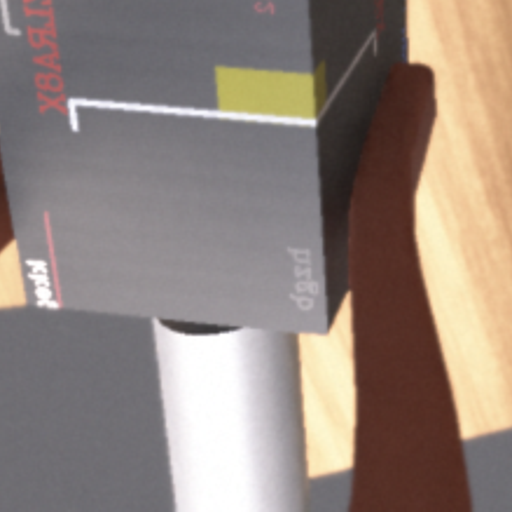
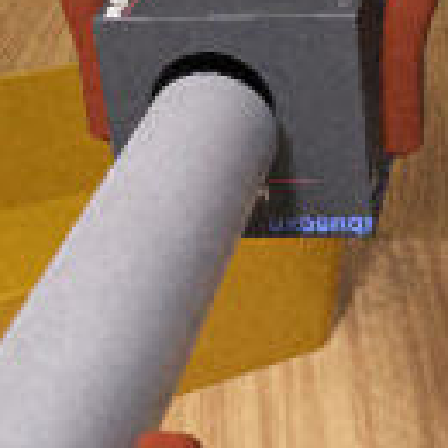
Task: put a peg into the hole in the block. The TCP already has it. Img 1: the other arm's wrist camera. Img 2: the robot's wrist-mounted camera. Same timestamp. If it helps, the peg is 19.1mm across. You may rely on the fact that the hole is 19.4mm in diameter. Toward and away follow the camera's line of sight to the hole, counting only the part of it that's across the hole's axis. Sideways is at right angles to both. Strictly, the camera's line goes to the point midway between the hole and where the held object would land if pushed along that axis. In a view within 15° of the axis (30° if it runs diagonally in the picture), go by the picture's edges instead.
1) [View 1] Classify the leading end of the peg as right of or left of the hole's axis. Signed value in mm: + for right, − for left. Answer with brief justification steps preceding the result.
Tip at (224, 284), hole at (208, 236)
Gap along the axis ≈ 7.9 mm
Pushed straight in, it lands at (220, 237)
Its miss has a component of 12.1 px right
Scale that way ≈ 7.83 px/mm
Offset = 12.1 / 7.83 = 1.5 mm
=> +1.5

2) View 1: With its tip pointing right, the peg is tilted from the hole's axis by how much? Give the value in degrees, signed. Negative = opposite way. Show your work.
Tip at (224, 284)
30 mm back along its center line: (240, 447)
If it were straight, that would be at (240, 447)
The difference has a component of 0.0 px right
At about 7.33 px/mm, that's 0.0 / 7.33 = 0.0 mm
Its rear end leans asin(0.0 / 30) = 0° that way
=> 0

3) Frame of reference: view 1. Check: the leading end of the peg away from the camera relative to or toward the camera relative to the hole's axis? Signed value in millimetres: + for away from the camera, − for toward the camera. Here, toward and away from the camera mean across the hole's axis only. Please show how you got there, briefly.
View 1: tip at (224, 284), hole at (208, 236)
View 2: tip at (212, 133), hole at (212, 111)
Let g be the gap along the axis, d the offset away from view 1's camera, and s the offset to the right in view 1
s ≈ 1.6 mm
In view 1 it looks 6.8 mm out along the axis: 0.8 g - 0.61 d = 6.8
In view 2 it looks 2.9 mm out along the axis: 0.48 g + 0.88 d - 0.03 s = 2.9
Solving: g = 7.8 mm, d = -0.9 mm
=> -0.9
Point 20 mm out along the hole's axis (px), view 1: (219, 351)
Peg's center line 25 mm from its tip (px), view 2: (167, 218)
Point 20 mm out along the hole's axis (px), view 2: (179, 172)
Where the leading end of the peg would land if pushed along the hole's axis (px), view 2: (224, 111)
